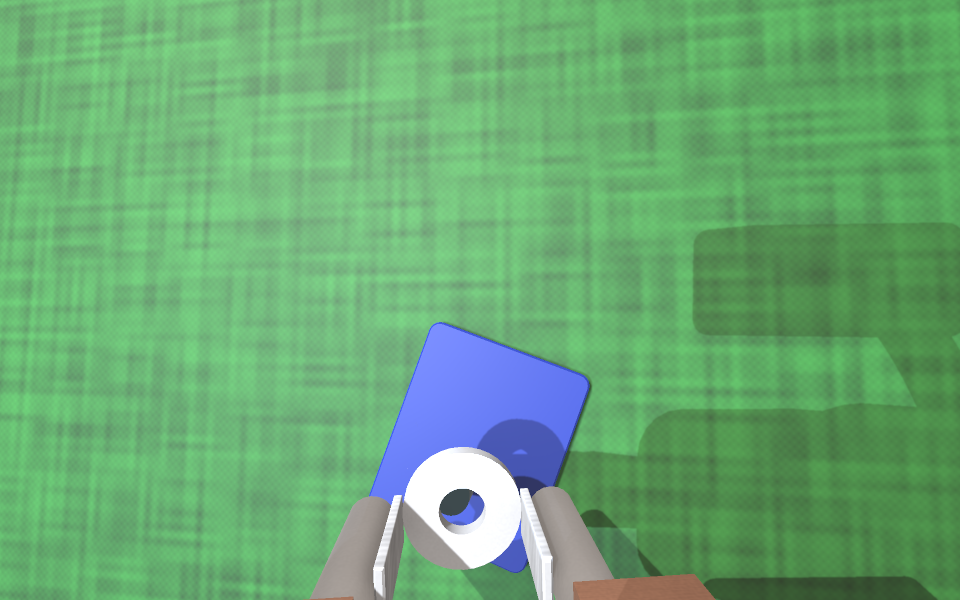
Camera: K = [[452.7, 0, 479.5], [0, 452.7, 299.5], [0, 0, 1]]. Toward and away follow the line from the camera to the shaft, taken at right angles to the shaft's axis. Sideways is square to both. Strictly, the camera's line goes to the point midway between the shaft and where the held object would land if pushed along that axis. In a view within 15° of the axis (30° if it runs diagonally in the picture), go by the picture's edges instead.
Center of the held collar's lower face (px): [462, 503]
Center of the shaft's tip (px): [450, 495]
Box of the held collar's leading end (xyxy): [404, 446, 518, 558]
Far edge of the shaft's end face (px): [441, 512]
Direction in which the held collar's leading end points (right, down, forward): [-0.05, -0.03, 1.00]
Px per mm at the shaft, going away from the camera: 3.3
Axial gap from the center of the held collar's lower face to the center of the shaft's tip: 5.2 mm
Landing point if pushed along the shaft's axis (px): [465, 496]
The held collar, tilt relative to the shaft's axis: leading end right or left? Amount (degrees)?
13 deg left
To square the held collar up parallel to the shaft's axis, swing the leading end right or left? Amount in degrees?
13 deg right
